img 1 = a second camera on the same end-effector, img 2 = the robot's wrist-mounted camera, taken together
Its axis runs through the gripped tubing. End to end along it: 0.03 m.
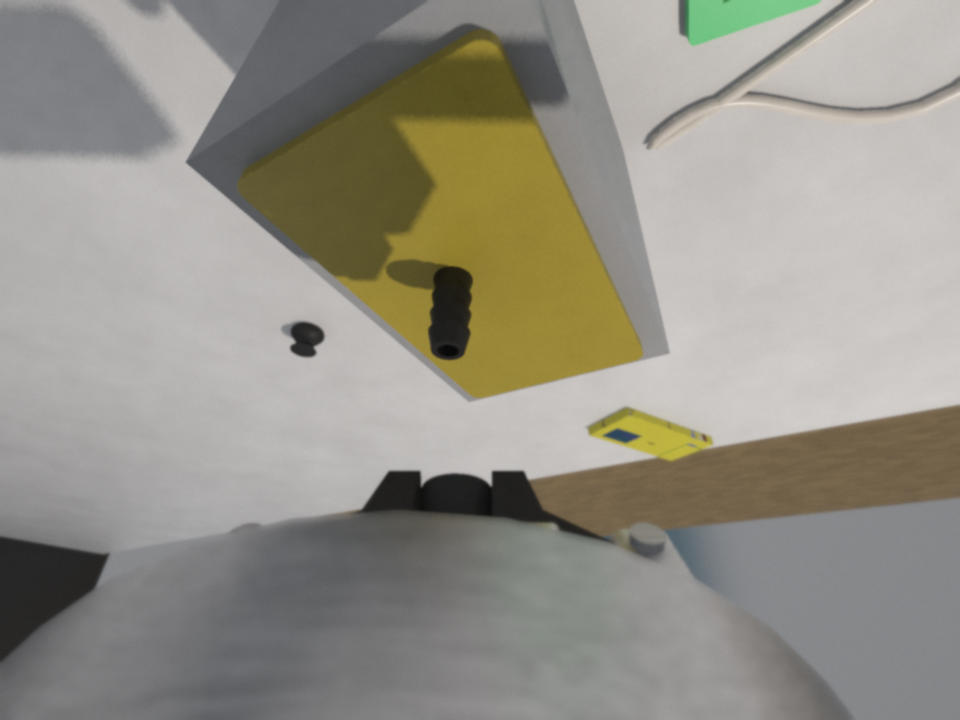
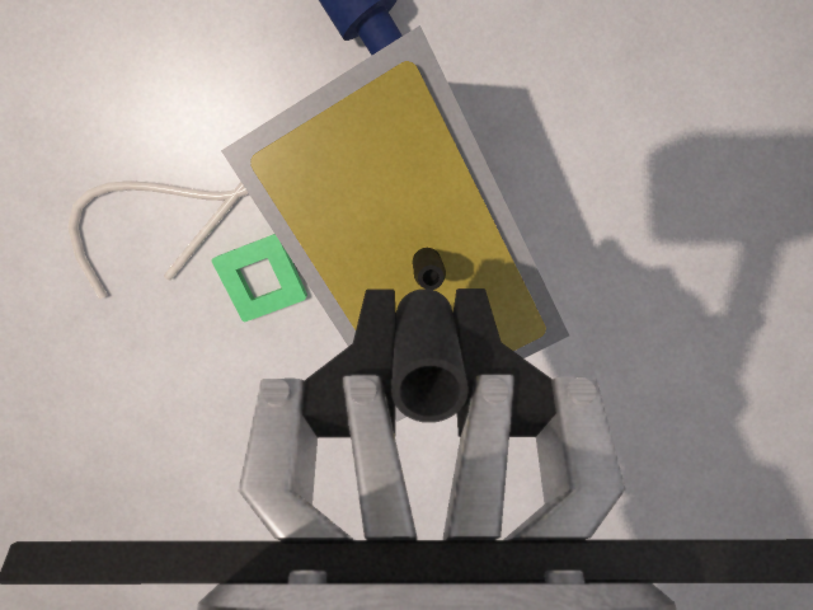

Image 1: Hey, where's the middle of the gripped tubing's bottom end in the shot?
(456, 487)
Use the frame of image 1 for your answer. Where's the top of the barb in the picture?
(447, 350)
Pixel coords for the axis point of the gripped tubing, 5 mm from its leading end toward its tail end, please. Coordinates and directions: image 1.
(455, 514)
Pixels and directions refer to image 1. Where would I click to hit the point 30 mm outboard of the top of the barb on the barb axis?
(438, 486)
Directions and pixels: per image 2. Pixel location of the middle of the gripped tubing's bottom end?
(424, 314)
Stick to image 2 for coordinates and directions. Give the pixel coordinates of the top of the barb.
(430, 277)
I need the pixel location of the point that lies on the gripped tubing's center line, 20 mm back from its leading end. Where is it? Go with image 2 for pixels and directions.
(427, 359)
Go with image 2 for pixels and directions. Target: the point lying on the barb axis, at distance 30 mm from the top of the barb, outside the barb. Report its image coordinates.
(439, 311)
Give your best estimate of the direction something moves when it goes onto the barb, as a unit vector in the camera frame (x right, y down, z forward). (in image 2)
[-0.01, -0.31, 0.95]
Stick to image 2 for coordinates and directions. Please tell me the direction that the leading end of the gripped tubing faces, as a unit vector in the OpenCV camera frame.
[0.01, -0.40, 0.92]
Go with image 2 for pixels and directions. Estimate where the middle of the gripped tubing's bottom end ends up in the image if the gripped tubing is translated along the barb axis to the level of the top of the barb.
(418, 279)
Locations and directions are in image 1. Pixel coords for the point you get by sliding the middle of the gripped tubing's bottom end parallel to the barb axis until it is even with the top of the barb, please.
(463, 349)
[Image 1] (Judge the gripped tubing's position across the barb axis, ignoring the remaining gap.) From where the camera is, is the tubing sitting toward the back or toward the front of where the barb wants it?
front
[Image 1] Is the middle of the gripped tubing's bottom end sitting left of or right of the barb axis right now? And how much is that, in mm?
3.4 mm right
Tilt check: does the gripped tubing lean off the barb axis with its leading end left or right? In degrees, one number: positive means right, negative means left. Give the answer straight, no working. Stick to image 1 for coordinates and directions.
-0.7
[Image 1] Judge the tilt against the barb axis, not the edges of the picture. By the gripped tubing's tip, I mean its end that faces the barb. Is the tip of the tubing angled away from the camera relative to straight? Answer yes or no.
yes
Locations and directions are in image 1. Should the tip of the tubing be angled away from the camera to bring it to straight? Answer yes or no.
no
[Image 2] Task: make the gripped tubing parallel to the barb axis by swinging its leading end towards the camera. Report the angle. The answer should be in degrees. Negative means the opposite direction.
-5.2
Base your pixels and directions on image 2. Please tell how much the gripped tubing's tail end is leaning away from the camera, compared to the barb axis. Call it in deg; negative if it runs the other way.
5.2
